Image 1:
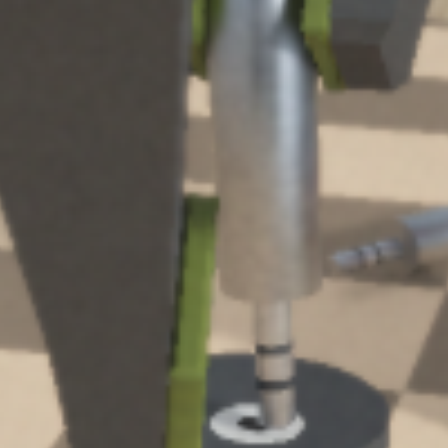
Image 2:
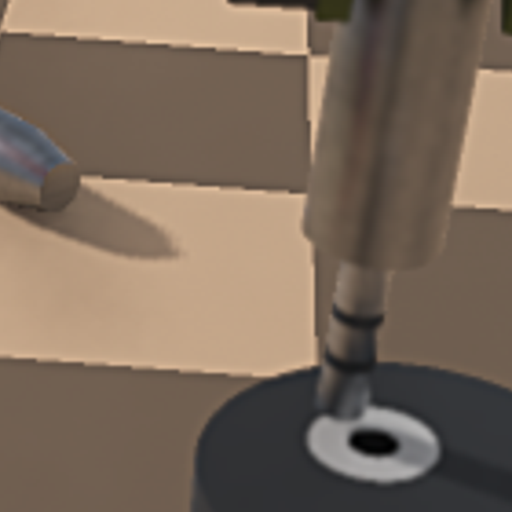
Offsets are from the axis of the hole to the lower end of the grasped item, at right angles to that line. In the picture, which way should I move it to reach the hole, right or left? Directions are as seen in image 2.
right
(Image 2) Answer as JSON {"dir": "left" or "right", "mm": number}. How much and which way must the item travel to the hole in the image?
{"dir": "right", "mm": 2.5}
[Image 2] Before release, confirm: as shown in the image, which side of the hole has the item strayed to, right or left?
Left
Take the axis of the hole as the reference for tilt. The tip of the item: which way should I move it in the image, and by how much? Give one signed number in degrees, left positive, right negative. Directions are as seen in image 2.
-3°
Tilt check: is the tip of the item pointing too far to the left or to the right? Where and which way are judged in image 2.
left
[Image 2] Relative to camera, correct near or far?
Near
